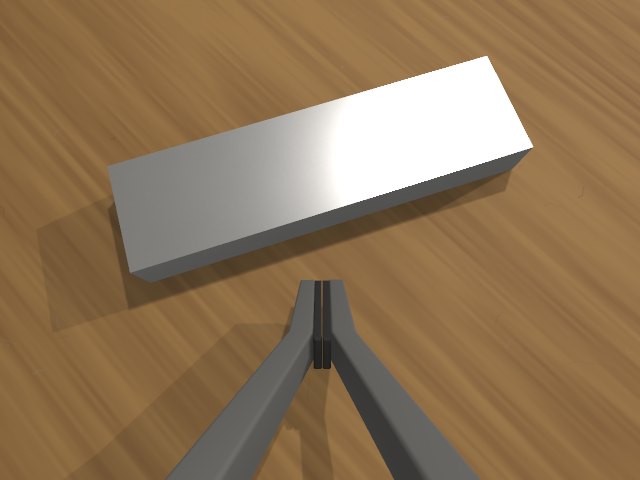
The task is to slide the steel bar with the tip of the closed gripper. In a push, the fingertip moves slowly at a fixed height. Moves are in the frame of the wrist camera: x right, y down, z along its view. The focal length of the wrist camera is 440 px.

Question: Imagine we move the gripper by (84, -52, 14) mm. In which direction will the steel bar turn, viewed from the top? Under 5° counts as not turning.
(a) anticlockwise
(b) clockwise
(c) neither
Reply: c

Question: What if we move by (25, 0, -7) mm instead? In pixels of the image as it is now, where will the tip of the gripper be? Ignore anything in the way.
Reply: (411, 296)

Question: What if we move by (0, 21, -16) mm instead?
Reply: (321, 382)
